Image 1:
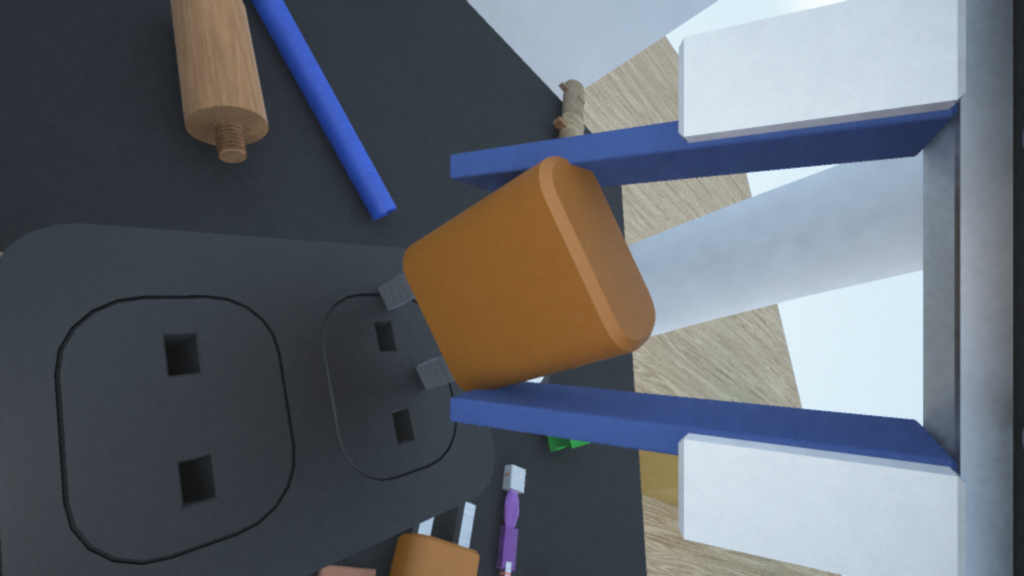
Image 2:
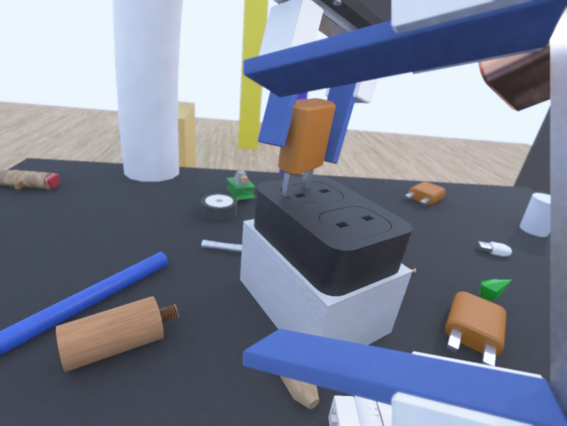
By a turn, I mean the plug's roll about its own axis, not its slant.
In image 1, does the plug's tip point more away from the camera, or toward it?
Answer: Away
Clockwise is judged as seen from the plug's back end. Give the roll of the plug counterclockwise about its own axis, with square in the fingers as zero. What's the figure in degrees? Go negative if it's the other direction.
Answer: 17.7
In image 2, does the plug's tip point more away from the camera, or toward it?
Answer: Away
